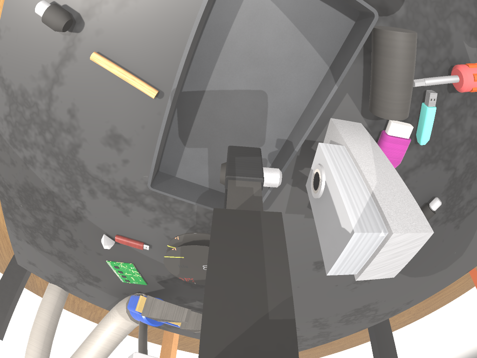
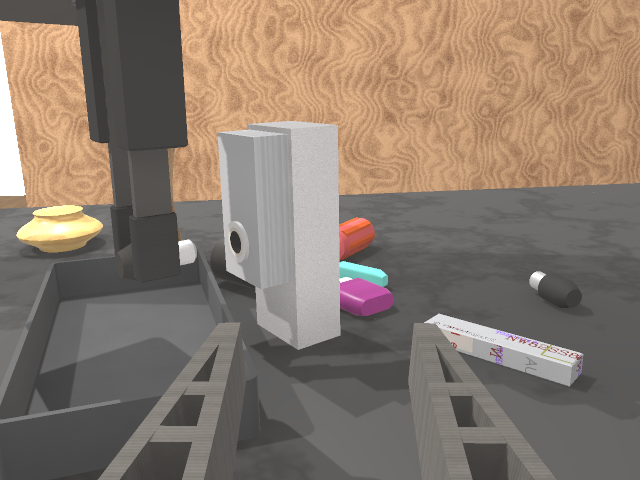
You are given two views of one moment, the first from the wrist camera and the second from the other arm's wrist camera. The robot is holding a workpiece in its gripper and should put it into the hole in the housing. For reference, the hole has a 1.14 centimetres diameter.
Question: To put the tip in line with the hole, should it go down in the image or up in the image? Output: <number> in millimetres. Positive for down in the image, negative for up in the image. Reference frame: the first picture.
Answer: 0.0
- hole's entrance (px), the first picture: [316, 181]
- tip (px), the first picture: [280, 178]
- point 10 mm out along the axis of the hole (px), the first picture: [300, 179]
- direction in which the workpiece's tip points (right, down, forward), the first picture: [1.00, 0.08, 0.03]
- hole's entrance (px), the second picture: [235, 242]
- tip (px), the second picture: [193, 250]
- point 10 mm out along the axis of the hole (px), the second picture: [217, 245]
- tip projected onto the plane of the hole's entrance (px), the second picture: [235, 242]
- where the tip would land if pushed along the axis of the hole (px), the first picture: [316, 181]
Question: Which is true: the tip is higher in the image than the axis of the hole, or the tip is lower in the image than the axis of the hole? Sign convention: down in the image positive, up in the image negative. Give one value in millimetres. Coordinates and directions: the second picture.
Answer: -0.1
